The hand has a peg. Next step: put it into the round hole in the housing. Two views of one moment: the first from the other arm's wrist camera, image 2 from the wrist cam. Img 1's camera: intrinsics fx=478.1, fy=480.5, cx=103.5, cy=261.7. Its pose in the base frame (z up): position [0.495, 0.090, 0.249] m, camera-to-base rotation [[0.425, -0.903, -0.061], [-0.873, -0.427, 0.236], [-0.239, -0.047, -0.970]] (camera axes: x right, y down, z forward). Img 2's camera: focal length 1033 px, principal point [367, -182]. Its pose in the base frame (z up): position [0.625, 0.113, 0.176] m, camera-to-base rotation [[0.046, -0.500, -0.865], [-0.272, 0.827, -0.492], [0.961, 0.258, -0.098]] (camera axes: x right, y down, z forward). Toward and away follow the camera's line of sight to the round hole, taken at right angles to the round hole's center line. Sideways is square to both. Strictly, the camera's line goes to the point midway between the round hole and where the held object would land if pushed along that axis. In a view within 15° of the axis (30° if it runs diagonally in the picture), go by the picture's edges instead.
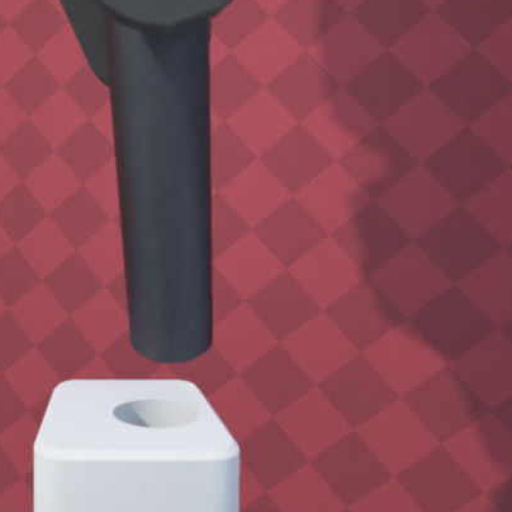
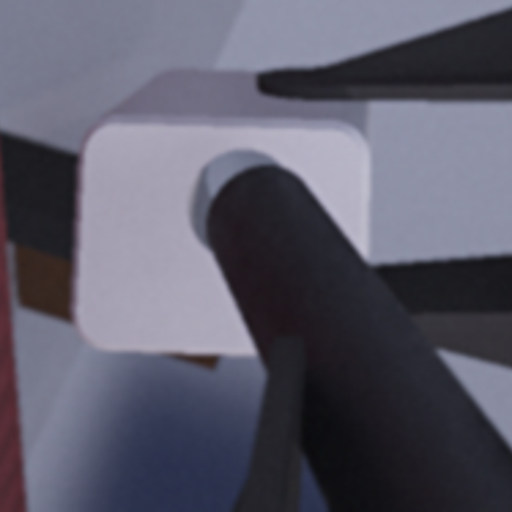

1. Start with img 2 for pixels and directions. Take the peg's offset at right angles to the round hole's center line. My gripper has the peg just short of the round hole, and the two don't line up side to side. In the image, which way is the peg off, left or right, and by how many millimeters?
Right, 2.6 mm

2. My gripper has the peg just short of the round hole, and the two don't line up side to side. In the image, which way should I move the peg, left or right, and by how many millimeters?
Left, 2.6 mm

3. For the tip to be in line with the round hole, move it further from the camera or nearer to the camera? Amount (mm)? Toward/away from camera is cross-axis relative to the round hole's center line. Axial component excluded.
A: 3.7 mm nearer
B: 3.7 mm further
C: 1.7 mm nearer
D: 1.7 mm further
B

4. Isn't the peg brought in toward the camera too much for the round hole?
Yes

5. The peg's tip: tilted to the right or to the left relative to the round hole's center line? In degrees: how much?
21° left
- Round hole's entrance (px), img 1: [155, 412]
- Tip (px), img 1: [171, 344]
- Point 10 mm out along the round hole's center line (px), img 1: [155, 359]
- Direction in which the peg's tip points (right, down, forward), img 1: [0.09, 0.93, 0.36]
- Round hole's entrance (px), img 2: [243, 206]
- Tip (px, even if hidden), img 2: [259, 217]
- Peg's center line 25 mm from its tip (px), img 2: [313, 305]
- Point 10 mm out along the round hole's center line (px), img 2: [233, 227]
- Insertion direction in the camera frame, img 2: [0.01, 0.09, 1.00]
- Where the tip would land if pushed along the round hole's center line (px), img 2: [270, 188]
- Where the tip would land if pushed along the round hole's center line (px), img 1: [171, 419]
